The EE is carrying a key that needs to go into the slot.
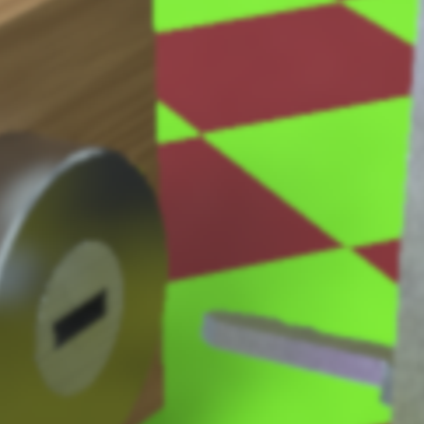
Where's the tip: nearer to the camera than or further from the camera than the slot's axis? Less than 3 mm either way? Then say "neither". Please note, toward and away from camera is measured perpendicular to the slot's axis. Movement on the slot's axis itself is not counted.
Further

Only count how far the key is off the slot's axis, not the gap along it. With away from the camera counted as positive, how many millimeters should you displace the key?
-6 mm

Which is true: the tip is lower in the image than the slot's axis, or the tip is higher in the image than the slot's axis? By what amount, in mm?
2 mm higher

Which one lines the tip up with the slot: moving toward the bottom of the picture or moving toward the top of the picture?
Down

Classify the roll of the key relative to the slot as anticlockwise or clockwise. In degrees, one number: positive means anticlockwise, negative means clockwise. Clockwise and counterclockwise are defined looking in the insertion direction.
-17

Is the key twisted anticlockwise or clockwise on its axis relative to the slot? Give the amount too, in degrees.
17° clockwise

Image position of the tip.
[209, 323]

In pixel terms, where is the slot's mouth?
[80, 318]

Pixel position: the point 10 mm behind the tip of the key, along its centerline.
[304, 346]

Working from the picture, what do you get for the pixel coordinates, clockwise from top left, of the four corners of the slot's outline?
[52, 322], [106, 286], [107, 314], [53, 351]

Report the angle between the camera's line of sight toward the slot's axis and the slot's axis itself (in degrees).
59

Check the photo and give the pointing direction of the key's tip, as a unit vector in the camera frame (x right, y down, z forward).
[-0.83, -0.20, 0.53]

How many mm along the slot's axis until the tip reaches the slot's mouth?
10 mm

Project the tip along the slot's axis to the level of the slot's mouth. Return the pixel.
[117, 301]
